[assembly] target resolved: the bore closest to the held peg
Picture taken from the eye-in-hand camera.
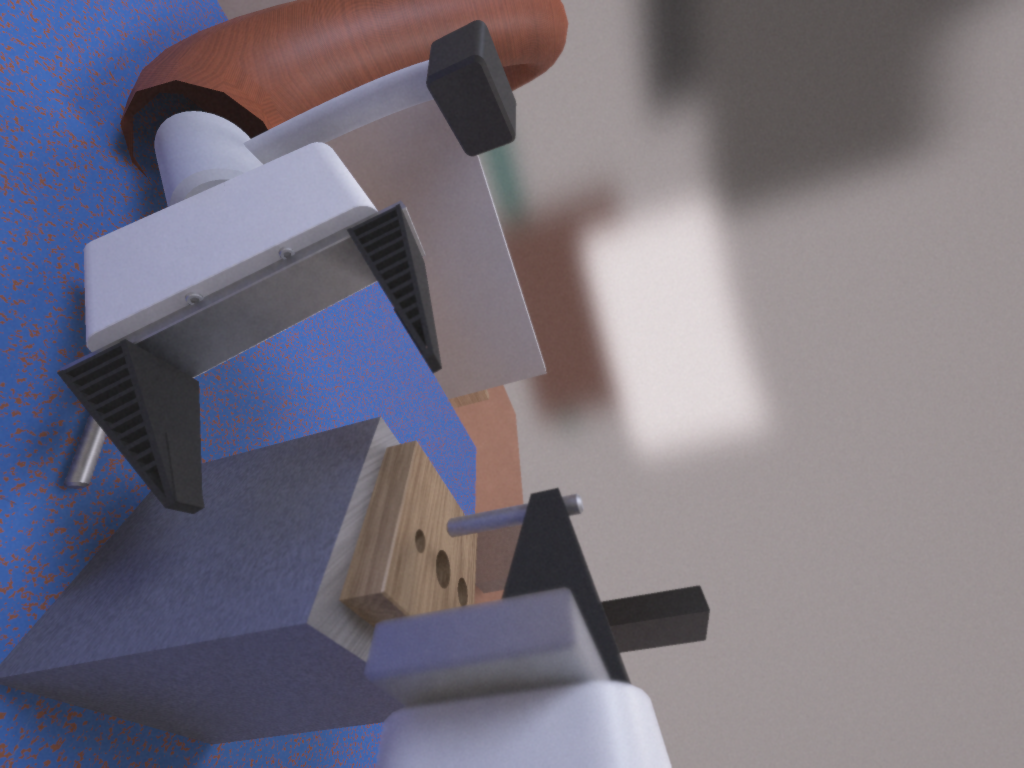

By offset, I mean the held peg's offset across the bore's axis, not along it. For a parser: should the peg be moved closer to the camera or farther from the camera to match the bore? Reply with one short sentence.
It should be moved closer to the camera.

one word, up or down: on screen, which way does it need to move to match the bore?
down

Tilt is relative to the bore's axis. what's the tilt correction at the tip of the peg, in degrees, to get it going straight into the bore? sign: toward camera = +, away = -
+3.8°
